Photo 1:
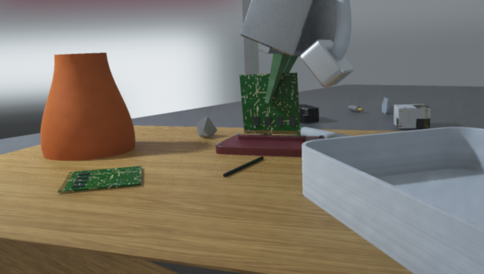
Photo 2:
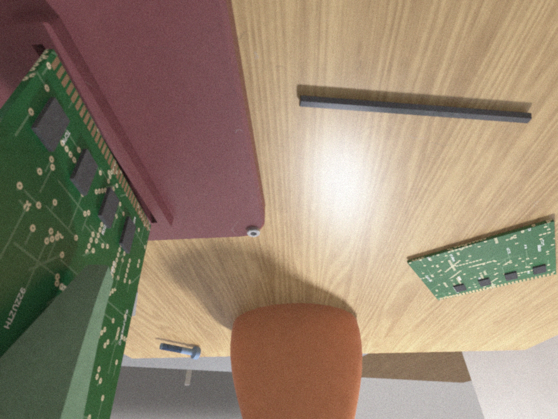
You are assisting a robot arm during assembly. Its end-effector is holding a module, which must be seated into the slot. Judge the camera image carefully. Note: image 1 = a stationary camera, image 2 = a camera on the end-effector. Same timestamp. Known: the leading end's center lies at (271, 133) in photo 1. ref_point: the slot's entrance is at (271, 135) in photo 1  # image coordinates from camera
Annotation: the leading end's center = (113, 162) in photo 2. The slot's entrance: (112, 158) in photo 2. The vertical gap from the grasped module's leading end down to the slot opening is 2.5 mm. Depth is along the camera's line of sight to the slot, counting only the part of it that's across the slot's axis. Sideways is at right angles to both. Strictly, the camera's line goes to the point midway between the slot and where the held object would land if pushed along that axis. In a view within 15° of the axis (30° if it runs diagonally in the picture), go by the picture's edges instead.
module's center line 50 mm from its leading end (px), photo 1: (268, 88)
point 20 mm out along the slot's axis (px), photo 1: (271, 117)
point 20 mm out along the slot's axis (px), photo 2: (88, 210)
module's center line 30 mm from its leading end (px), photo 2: (82, 251)
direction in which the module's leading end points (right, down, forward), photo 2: [-0.07, -0.80, 0.60]
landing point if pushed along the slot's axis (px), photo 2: (116, 156)
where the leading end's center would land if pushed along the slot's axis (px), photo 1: (271, 136)
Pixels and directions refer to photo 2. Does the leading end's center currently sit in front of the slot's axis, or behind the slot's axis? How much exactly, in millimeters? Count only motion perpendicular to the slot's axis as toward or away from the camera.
in front, 1.6 mm
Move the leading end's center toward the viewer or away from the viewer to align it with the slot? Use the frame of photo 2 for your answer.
away
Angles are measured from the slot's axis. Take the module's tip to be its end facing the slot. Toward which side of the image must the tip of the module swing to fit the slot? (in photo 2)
Right
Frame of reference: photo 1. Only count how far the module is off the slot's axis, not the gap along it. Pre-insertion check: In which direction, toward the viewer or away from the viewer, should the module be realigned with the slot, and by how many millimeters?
Away from the viewer, 1.8 mm
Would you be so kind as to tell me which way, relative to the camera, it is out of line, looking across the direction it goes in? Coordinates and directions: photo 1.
Toward the camera
